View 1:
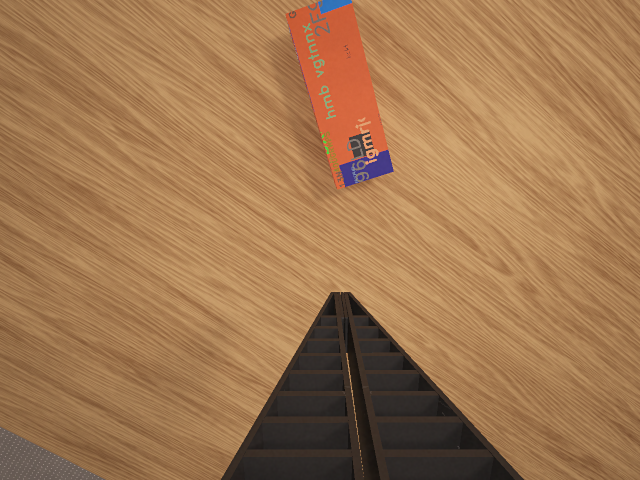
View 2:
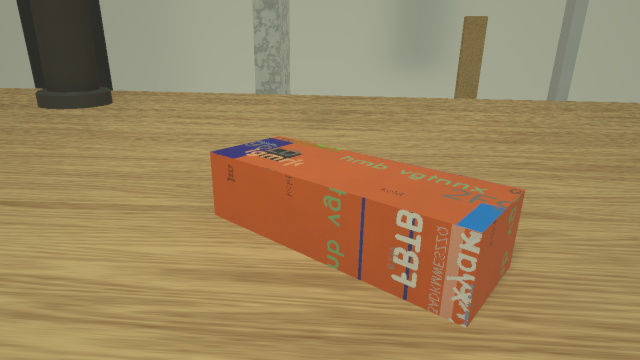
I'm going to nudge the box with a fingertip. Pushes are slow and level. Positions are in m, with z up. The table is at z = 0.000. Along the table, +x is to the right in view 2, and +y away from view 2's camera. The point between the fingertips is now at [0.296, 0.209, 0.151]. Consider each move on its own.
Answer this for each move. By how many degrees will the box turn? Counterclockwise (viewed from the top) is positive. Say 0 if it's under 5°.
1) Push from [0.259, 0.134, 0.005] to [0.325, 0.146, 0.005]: -21
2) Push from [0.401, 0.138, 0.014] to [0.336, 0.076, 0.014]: -37
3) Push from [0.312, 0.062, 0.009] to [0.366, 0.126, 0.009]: -19
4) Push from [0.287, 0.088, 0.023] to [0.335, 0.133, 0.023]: -29
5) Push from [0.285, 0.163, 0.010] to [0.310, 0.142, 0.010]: 0
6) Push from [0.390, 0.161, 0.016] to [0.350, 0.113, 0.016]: 14
